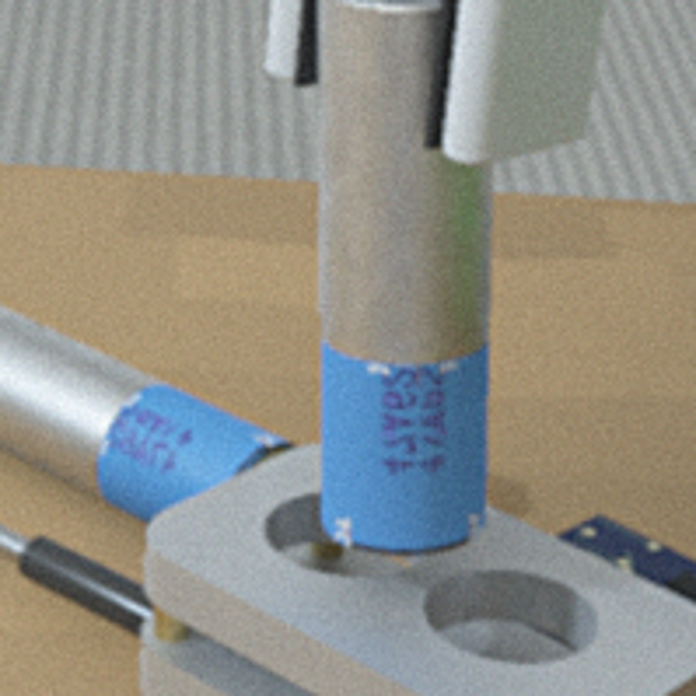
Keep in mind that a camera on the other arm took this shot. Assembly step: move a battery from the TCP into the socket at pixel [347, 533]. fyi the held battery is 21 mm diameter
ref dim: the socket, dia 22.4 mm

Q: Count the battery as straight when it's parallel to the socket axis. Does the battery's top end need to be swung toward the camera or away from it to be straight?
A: The top end needs to be swung toward the camera.
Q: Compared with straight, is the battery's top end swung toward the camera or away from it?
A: The top end is swung away from the camera.
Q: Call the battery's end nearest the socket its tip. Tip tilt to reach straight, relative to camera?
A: 4° away from the camera.
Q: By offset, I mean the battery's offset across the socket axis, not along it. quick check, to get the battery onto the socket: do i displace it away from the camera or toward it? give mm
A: away from the camera, 6.7 mm
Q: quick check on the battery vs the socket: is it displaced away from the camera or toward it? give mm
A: toward the camera, 6.7 mm
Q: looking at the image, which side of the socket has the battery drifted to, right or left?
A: right
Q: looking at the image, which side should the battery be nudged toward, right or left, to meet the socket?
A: left
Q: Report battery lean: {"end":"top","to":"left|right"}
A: {"end":"top","to":"left"}
